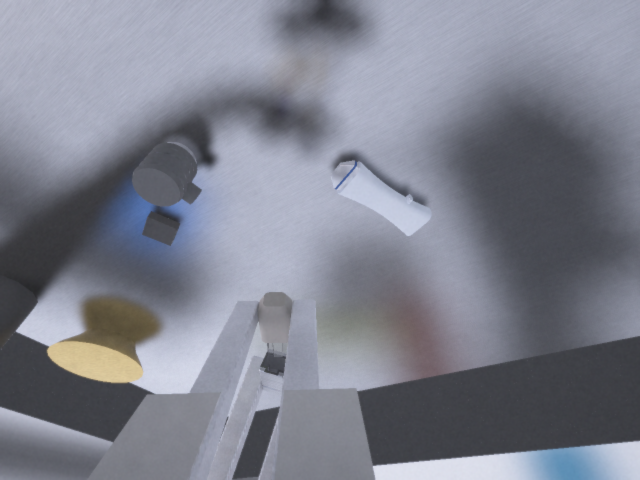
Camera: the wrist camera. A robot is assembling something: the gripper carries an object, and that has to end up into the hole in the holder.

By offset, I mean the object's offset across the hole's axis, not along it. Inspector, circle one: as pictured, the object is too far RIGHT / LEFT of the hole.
Right
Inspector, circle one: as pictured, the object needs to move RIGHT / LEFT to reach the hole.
Left
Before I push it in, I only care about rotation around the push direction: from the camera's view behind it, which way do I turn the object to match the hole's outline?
Clockwise
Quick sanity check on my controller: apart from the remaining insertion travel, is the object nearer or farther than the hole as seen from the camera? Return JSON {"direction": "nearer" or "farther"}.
{"direction": "farther"}
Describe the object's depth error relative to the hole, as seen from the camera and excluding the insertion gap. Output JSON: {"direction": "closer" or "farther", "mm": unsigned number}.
{"direction": "farther", "mm": 3.6}
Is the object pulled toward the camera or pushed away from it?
pushed
